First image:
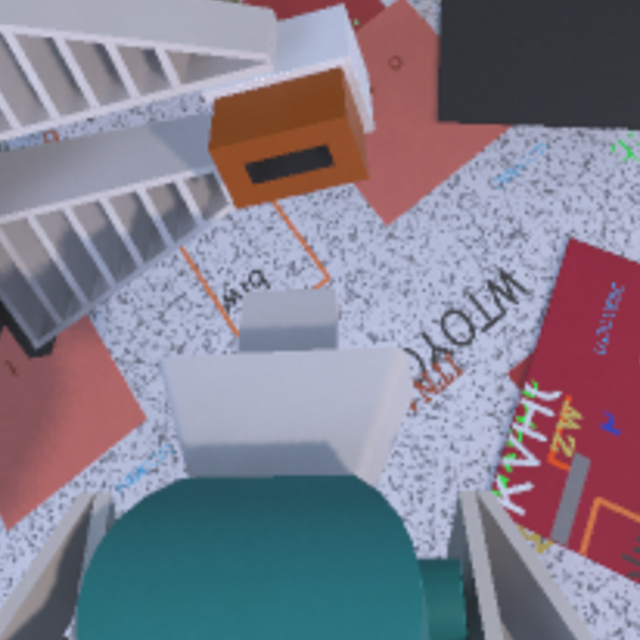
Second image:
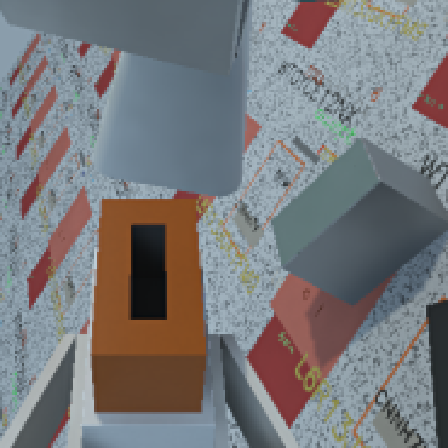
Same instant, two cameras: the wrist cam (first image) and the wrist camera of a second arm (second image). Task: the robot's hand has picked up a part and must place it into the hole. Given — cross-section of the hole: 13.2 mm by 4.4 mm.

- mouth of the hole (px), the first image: (289, 164)
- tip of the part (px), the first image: (291, 297)
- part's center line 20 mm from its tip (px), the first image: (282, 449)
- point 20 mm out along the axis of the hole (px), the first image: (288, 266)
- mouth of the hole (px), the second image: (148, 268)
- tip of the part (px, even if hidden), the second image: (173, 138)
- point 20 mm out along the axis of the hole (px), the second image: (148, 153)
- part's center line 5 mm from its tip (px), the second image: (178, 105)
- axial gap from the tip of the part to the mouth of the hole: 22.8 mm
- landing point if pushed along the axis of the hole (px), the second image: (169, 272)
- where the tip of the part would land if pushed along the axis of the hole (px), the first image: (291, 177)
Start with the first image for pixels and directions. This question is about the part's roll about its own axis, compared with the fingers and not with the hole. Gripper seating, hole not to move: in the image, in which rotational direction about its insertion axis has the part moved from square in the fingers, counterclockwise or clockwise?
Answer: Counterclockwise
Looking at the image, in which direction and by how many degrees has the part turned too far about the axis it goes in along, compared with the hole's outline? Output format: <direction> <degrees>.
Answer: clockwise 9
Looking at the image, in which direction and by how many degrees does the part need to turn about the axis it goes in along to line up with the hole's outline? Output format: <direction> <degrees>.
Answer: counterclockwise 9
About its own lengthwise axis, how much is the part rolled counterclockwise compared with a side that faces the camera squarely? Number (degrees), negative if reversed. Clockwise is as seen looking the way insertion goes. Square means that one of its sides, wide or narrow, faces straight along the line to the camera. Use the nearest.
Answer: 11
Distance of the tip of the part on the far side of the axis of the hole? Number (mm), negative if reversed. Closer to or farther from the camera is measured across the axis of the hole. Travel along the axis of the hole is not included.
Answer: 2.6
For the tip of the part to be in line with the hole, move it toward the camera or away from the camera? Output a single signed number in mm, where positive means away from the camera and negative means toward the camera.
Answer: -2.6
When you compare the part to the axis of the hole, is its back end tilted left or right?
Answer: left
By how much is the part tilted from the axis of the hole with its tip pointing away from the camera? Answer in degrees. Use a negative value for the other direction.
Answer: -5
